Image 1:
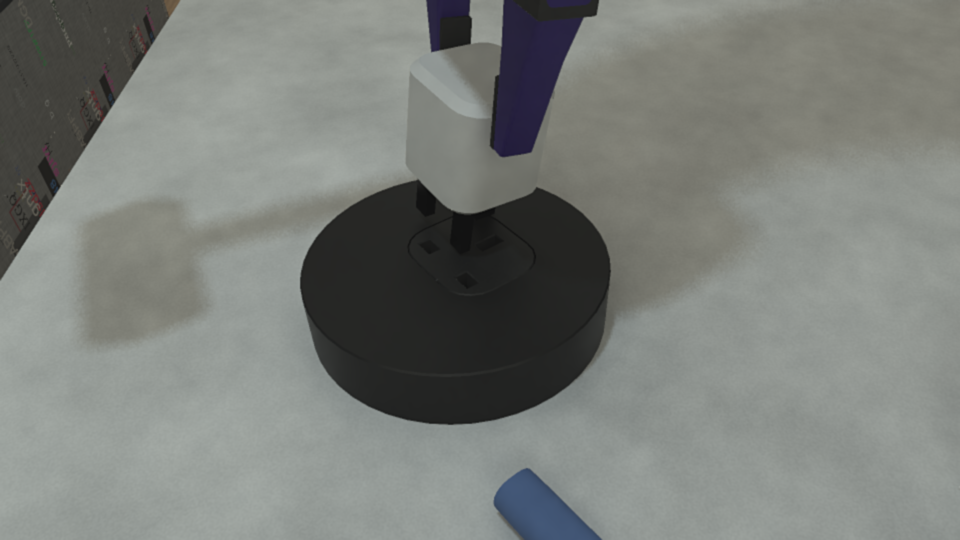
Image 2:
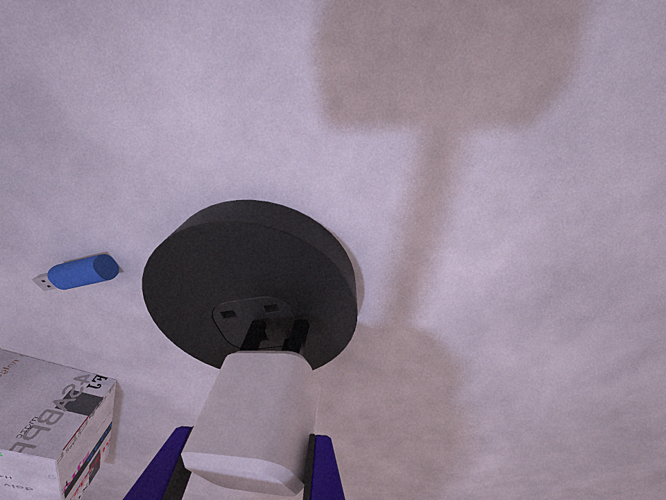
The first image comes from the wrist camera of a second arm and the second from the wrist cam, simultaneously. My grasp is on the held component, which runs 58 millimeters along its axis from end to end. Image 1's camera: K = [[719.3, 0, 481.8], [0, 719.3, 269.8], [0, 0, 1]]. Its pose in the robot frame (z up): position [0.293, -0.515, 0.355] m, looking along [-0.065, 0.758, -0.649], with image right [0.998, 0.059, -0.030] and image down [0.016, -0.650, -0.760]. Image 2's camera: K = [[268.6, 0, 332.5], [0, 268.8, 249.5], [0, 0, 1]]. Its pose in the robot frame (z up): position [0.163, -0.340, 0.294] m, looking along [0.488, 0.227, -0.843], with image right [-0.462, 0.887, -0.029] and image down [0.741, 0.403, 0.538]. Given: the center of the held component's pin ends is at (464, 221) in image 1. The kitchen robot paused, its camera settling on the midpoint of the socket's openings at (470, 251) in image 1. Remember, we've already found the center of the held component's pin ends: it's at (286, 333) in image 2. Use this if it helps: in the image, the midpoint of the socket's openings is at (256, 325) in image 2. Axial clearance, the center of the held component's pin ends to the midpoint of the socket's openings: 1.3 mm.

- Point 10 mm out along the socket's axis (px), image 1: (469, 227)
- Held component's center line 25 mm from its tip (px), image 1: (471, 162)
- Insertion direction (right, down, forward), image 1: [0.03, 0.76, 0.65]
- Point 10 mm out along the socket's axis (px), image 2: (251, 341)
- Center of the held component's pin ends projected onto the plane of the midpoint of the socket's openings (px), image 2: (287, 331)
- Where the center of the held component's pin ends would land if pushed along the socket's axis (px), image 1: (464, 224)

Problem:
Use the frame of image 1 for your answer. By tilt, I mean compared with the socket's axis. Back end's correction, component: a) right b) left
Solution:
b

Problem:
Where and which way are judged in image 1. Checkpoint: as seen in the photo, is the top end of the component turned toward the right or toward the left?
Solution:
right

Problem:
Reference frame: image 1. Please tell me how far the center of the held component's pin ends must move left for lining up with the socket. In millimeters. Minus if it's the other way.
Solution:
-1.6

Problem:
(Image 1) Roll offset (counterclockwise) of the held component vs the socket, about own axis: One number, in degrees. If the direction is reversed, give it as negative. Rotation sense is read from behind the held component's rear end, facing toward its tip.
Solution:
-1

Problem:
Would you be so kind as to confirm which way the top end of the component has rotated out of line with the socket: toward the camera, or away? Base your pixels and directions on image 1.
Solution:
Toward

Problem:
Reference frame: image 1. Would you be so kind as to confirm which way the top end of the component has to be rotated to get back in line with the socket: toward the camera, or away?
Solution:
Away

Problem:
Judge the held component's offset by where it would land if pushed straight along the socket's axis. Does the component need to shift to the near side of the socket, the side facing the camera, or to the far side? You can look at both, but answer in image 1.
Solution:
near

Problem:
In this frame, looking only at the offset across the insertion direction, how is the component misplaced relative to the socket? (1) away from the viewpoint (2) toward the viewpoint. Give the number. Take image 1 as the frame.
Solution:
1

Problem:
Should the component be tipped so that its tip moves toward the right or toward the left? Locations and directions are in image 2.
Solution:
Its tip should move toward the left.

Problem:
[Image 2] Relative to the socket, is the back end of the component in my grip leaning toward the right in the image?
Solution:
No

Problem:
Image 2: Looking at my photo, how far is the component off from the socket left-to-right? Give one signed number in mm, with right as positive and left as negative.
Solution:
+15.4 mm

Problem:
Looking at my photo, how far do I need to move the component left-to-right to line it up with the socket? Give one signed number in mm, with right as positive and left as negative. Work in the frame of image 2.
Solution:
-15.4 mm
